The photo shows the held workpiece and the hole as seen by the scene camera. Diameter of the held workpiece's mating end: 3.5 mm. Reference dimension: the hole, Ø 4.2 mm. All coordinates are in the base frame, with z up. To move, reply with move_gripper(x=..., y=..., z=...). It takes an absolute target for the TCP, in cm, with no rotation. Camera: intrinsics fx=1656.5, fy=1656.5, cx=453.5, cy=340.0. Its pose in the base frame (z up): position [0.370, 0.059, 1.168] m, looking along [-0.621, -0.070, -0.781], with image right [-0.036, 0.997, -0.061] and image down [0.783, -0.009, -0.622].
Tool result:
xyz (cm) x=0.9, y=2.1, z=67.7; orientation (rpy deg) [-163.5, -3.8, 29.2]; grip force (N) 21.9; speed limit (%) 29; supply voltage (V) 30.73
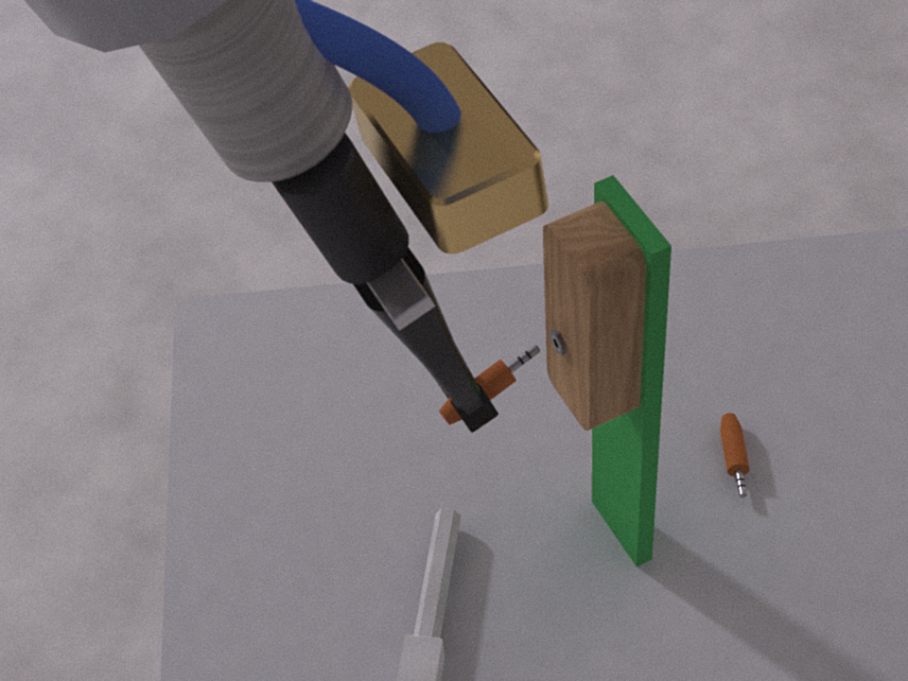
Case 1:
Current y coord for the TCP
2.1 cm

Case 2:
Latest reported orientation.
[-163.5, -3.8, 29.2]
